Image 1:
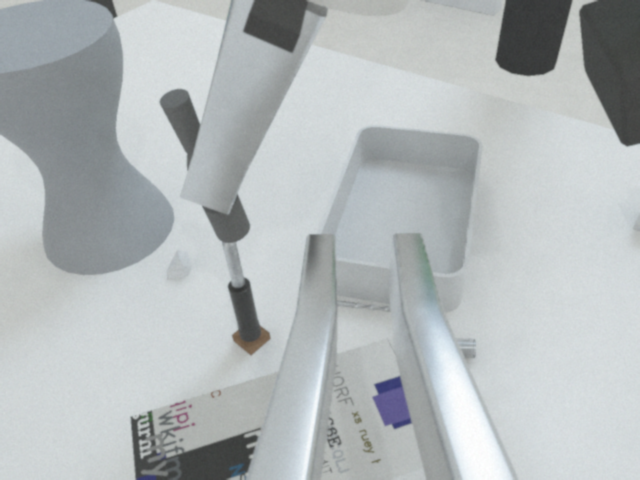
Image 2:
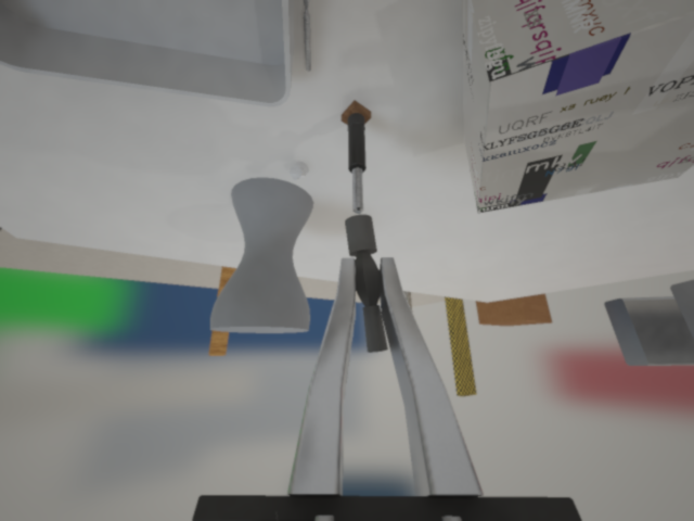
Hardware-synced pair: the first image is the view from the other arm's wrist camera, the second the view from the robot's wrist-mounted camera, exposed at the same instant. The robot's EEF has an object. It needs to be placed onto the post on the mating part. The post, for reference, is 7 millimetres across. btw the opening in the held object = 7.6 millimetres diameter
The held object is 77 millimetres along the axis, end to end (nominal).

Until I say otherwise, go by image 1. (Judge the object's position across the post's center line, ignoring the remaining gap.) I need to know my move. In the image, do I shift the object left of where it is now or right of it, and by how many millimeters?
Left of it, 3.4 mm
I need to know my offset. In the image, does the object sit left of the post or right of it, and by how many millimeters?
Right of it, 3.4 mm
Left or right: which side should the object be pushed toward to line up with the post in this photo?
left
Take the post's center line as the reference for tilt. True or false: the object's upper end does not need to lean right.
false
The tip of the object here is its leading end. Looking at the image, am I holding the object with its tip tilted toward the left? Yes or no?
No
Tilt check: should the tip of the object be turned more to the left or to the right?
left
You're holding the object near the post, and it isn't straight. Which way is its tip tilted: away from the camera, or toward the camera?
away
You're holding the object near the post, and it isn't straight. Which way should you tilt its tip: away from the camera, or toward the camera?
toward
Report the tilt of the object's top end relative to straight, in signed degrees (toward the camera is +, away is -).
+5°
